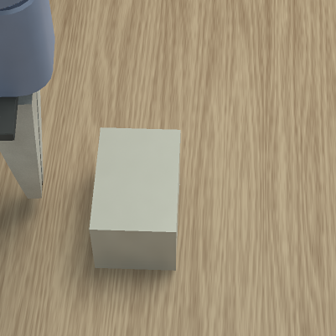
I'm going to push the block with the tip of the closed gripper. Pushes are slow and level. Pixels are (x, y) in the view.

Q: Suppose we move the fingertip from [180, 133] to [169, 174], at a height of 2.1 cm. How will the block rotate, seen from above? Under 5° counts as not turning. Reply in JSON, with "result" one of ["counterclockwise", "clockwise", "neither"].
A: {"result": "clockwise"}
